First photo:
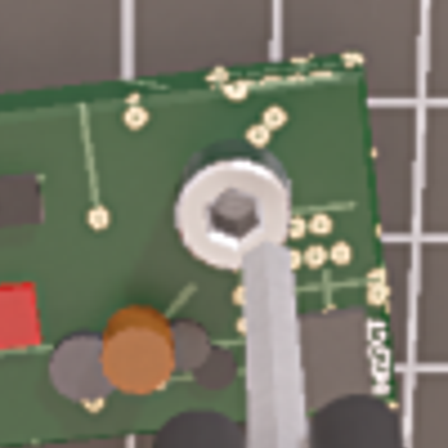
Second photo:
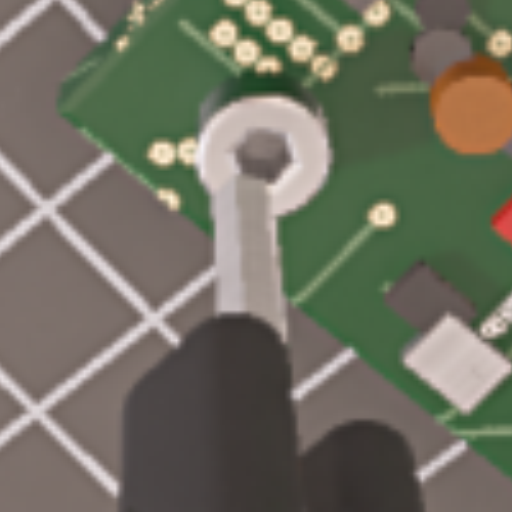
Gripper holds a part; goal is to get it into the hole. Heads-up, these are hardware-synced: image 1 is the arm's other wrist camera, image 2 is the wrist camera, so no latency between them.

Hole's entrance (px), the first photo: [234, 218]
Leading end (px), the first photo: [267, 263]
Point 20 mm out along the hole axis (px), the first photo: [238, 302]
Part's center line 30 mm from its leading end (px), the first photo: [277, 411]
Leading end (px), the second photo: [243, 199]
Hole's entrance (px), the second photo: [264, 160]
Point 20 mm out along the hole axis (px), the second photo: [274, 260]
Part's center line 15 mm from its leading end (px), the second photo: [249, 282]
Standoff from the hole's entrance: 12.4 mm
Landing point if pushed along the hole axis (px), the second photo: [238, 140]
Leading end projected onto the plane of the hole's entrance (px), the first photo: [263, 213]
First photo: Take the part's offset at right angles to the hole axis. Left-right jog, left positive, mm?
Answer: 2.8 mm
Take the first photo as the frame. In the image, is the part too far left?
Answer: No
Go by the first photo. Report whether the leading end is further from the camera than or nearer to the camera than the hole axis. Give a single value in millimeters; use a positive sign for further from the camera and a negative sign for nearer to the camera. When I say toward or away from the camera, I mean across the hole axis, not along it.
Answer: -0.3
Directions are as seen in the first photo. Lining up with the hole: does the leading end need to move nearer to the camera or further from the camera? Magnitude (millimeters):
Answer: Further, 0.3 mm
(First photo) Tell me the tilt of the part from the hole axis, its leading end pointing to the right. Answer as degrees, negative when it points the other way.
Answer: +0.3
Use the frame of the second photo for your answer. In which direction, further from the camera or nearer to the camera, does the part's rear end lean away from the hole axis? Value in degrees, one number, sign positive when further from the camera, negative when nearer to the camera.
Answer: +0.5
